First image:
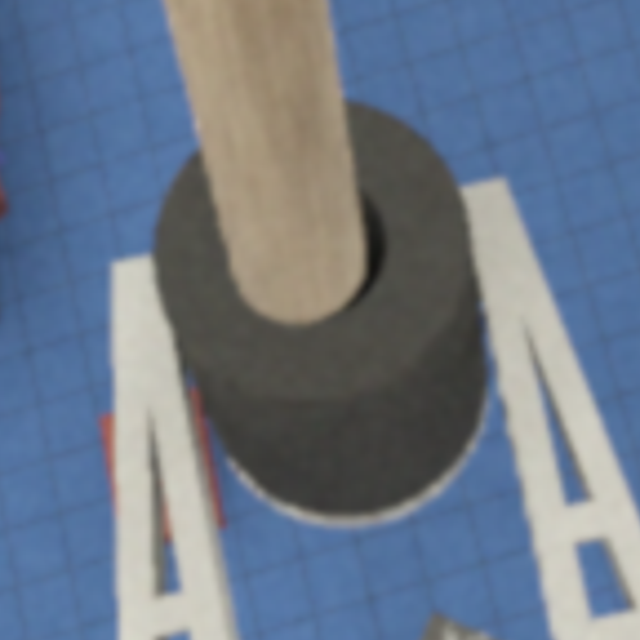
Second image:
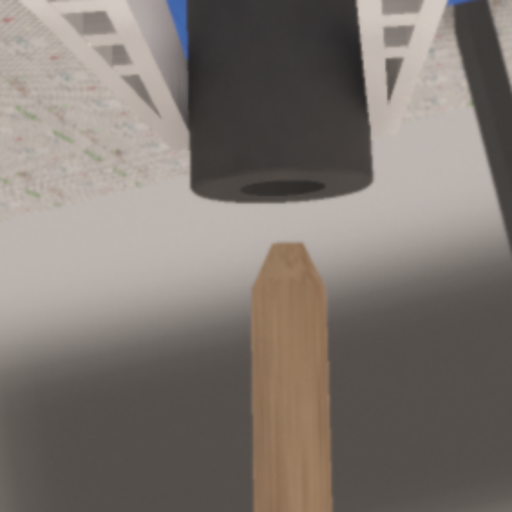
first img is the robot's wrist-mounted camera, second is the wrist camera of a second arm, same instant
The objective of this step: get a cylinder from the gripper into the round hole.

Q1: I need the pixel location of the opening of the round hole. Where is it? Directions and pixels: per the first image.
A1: (311, 245)
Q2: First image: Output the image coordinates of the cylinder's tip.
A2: (304, 287)
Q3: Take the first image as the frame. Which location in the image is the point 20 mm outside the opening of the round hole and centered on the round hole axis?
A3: (285, 152)
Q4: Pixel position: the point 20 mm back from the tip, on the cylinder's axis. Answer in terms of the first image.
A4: (282, 178)
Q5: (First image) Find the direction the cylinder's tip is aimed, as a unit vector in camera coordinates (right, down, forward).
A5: [0.04, 0.53, 0.85]
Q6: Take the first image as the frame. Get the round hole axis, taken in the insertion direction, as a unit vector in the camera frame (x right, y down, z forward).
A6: [0.06, 0.48, 0.87]
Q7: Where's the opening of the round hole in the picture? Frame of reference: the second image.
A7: (282, 188)
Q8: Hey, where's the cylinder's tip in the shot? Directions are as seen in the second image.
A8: (287, 243)
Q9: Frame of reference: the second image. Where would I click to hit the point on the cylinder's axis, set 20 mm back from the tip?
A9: (291, 409)
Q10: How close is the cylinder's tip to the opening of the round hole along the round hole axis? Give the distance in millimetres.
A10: 8.0 mm
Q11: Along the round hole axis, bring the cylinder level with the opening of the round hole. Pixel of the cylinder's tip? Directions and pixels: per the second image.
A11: (284, 180)
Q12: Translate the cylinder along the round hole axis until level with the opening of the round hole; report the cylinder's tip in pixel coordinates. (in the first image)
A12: (314, 320)
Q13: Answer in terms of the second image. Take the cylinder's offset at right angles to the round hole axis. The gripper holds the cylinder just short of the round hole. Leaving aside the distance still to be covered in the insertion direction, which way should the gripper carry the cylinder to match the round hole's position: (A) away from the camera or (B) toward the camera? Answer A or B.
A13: A
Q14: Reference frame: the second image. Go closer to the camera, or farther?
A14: Farther.
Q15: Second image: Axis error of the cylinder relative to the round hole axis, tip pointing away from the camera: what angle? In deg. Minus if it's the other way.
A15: -3
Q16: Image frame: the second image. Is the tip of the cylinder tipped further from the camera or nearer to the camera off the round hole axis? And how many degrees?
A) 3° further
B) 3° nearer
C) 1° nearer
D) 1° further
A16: B
